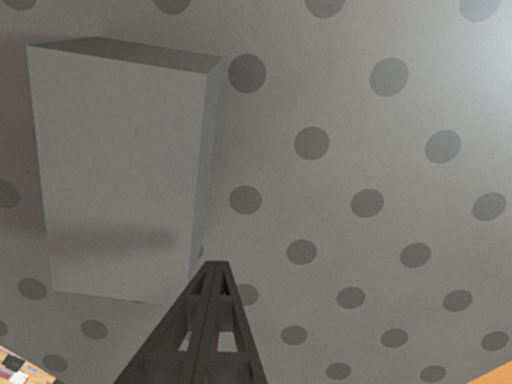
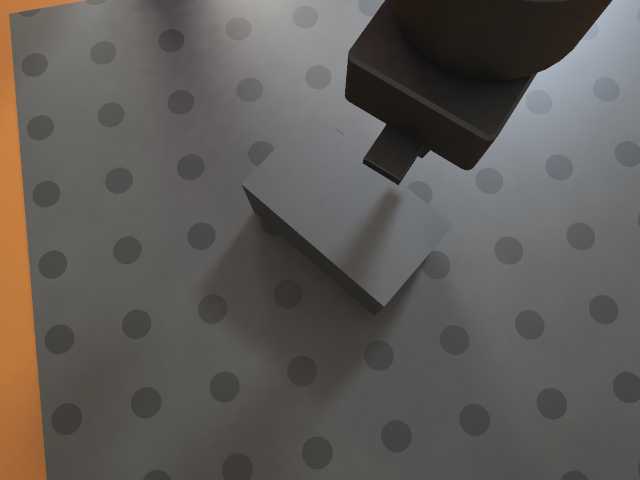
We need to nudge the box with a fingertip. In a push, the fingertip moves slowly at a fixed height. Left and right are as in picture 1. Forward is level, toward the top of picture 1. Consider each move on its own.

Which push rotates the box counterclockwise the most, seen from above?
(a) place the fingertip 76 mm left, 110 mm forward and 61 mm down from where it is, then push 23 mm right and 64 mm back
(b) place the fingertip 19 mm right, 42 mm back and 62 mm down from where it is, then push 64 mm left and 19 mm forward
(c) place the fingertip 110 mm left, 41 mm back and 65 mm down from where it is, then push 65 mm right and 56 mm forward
(c)
